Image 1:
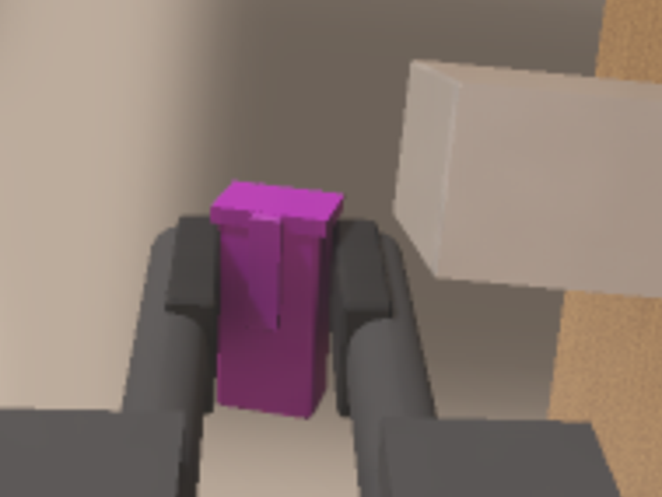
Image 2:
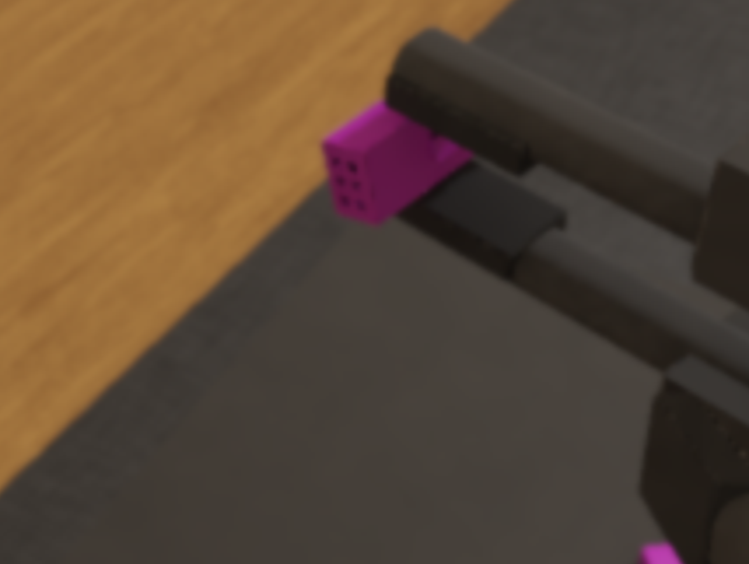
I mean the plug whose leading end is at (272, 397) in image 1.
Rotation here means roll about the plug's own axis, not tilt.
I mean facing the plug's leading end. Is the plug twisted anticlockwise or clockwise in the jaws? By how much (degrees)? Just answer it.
16° anticlockwise
